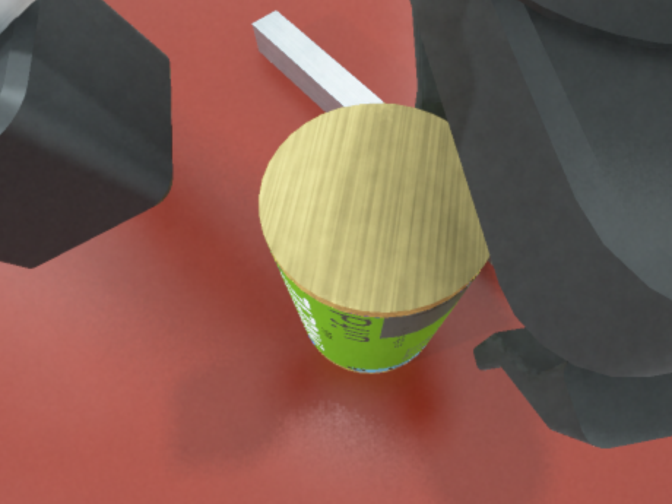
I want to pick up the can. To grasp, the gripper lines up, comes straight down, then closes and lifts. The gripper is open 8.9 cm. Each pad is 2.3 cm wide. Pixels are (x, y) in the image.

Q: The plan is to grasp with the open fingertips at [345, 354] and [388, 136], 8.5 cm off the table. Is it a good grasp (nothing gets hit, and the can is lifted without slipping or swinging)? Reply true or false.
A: true
